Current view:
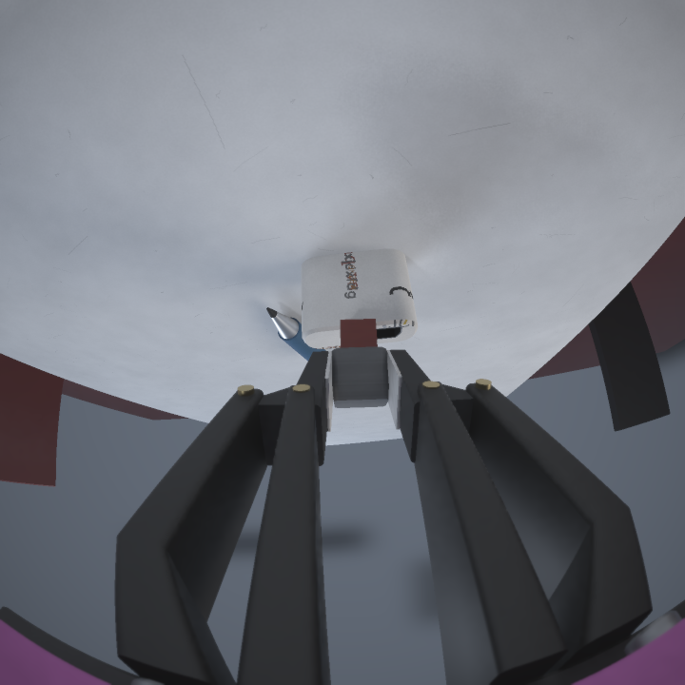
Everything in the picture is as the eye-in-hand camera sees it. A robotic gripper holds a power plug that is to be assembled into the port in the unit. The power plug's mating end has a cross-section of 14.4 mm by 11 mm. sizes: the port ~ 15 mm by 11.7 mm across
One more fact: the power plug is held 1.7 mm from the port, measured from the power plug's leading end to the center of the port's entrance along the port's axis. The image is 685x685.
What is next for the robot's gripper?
Swing the power plug's back end 3° to the right, pivoting on its leading end. Twist it 5° anticlockwise, as seen from its back end. Shift the power plug 11 mm to the right and 17 mm away from the viewer. Then push it straight in.
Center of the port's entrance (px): [384, 333]
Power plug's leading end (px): [357, 324]
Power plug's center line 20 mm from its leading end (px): [359, 370]
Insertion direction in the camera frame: [-0.07, -0.93, 0.35]
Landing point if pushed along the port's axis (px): [357, 320]
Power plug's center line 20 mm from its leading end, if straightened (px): [361, 370]
